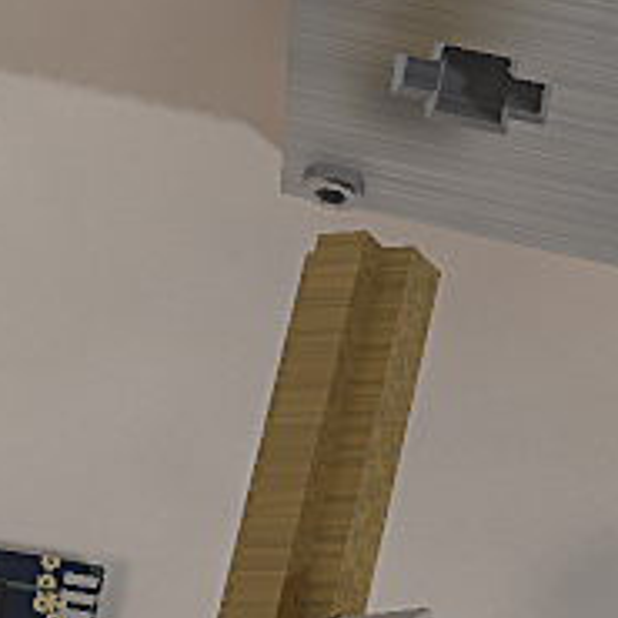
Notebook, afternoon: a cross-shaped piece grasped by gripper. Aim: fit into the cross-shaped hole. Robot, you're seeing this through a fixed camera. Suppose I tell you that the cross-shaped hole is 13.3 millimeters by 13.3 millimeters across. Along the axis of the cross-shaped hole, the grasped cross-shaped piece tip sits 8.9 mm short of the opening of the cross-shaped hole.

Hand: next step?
Turn the cross-shaped piece 32° clockwise, as seen from its tail end. Move the cross-shaped piece 5.3 mm to the right and 22.7 mm toward the viewer. Then slide it straight in.

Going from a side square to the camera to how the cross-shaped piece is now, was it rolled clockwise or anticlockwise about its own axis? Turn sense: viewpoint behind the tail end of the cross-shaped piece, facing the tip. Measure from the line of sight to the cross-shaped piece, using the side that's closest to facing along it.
Anticlockwise
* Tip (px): (373, 263)
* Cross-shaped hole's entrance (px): (470, 89)
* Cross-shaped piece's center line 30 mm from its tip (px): (308, 542)
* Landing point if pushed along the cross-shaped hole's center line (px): (391, 184)
